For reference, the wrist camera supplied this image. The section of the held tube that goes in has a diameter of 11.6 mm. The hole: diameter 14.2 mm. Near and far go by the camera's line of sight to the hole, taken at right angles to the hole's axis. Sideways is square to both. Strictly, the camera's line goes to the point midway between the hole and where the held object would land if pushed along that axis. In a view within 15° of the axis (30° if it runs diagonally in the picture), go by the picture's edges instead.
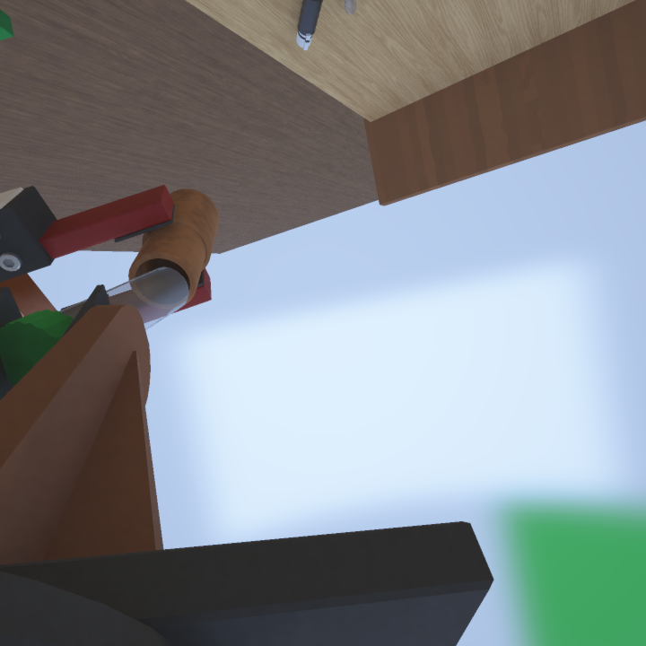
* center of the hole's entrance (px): (162, 282)
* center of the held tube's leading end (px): (170, 287)
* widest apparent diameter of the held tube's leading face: 41 px
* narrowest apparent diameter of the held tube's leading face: 33 px
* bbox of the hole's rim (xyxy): [135, 258, 190, 304]
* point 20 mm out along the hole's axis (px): (145, 324)
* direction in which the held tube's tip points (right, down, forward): [0.18, -0.36, 0.92]
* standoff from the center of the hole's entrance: 3.1 mm
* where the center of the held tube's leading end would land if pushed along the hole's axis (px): (172, 282)
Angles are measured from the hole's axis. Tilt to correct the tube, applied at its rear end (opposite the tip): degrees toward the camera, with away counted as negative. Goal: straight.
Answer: -4°
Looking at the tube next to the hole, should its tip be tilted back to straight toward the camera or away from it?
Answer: Its tip should be tilted back toward the camera.
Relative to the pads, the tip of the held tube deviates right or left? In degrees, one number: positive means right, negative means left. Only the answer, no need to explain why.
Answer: 17
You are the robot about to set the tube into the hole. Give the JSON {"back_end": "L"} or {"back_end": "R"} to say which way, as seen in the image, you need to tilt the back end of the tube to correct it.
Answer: {"back_end": "R"}
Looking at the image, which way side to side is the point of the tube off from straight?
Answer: Right
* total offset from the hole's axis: 2.5 mm
